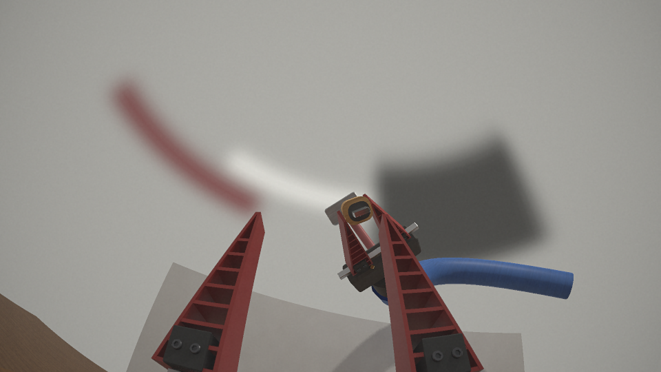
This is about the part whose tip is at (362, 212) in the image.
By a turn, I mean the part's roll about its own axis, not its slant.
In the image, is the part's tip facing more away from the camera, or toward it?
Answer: toward

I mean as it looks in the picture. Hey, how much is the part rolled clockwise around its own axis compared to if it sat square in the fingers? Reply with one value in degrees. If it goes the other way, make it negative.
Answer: 12

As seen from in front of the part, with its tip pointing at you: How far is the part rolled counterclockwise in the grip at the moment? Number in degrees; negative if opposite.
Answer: -12
